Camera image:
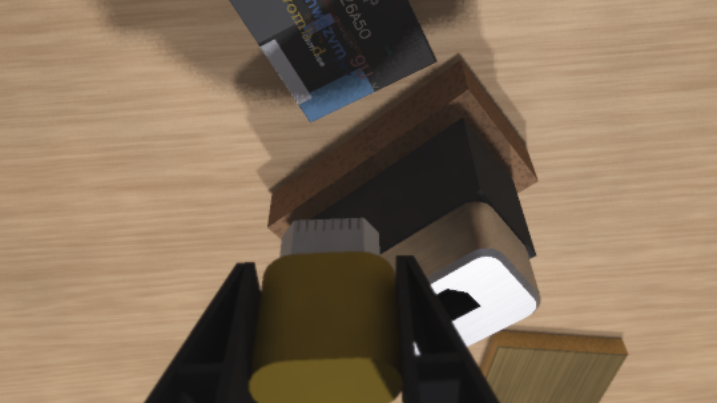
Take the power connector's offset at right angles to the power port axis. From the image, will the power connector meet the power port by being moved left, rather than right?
No
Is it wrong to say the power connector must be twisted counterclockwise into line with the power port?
No
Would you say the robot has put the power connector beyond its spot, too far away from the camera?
No
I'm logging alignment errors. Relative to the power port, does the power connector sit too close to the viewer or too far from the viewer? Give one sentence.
It sits too close to the viewer.
